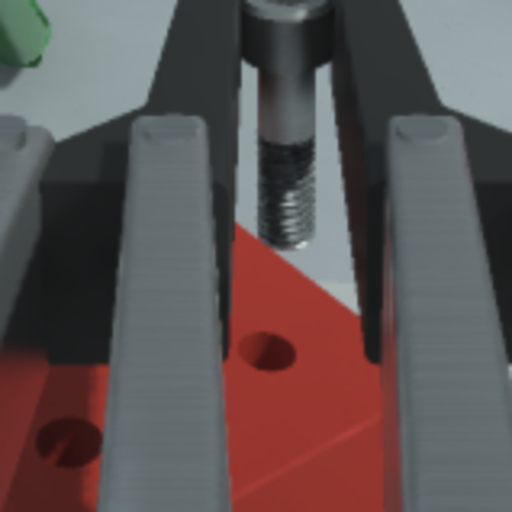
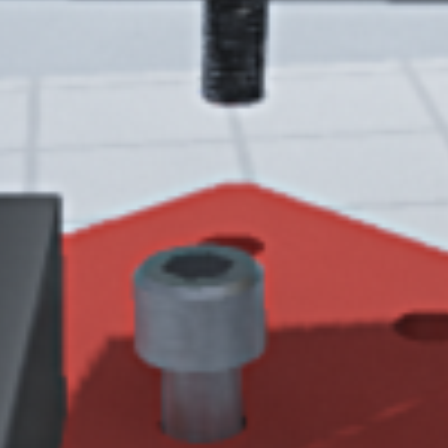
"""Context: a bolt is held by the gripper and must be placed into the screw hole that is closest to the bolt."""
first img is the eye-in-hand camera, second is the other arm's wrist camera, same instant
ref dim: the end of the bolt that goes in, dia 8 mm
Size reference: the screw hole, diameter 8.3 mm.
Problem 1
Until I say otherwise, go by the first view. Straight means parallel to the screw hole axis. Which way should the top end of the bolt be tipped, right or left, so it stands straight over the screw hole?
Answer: It should be tipped right.
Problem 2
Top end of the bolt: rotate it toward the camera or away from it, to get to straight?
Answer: Away
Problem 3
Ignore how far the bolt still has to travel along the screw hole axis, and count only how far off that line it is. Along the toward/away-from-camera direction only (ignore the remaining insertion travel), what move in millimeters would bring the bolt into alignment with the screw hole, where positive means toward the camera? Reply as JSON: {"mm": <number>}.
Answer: {"mm": -1}
